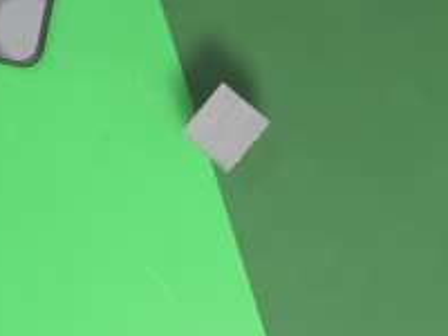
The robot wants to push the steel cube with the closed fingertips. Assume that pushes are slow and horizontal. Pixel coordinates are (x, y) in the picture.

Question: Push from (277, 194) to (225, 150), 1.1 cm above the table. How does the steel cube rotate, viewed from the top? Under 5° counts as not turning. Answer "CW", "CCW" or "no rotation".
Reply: CW
